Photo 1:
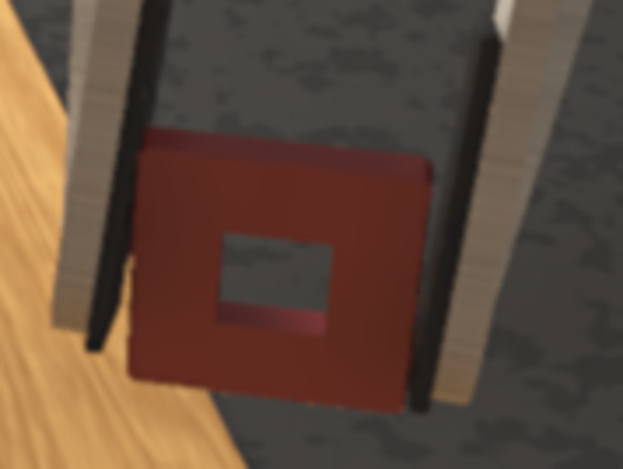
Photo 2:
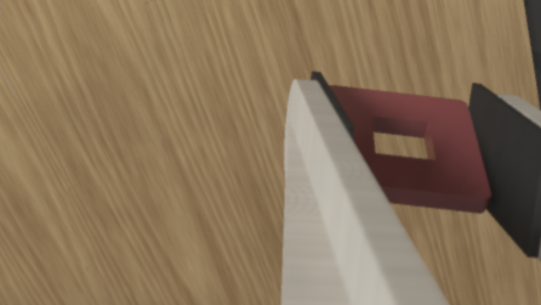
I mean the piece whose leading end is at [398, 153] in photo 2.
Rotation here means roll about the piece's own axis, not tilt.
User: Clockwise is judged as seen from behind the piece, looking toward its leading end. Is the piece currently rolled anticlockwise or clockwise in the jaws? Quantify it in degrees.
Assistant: 4.5° clockwise
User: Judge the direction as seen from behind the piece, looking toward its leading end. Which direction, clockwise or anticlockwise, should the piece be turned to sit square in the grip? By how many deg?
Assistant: 4.5° anticlockwise
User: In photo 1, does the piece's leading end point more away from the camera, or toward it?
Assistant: toward
